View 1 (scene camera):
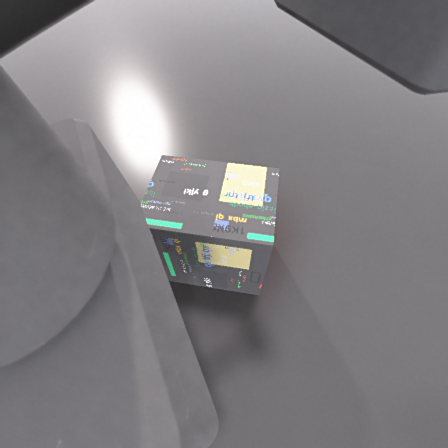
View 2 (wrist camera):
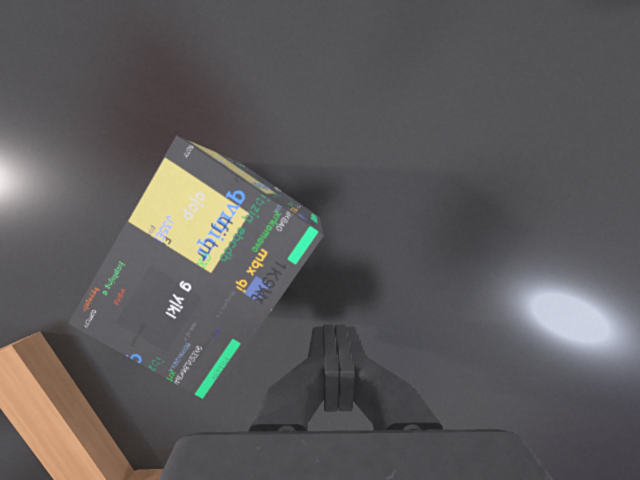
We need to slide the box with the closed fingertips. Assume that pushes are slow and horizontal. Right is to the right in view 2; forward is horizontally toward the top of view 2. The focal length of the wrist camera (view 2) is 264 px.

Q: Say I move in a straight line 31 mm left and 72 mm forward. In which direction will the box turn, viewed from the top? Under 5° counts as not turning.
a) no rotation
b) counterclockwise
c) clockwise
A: b

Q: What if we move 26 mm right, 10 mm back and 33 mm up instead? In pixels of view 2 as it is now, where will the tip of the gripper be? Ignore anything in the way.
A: [409, 414]

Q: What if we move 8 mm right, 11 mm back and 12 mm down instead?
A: [346, 348]

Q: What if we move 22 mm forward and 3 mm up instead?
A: [334, 302]

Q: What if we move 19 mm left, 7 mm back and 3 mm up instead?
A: [295, 357]
